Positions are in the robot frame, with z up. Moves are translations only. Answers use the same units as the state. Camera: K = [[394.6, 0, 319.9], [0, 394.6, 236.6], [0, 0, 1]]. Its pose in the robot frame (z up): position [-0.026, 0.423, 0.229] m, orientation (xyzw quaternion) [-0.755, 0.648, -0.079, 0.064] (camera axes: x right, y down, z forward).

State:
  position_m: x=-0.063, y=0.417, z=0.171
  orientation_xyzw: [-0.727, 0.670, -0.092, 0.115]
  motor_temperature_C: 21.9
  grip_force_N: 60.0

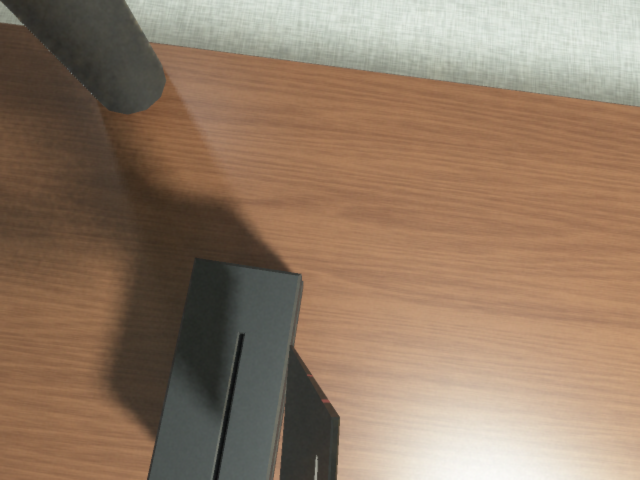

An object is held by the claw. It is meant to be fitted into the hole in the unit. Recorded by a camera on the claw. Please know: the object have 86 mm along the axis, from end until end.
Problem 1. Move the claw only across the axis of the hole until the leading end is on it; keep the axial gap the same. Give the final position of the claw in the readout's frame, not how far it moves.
x=-0.064, y=0.440, z=0.171

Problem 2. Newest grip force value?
60.0 N
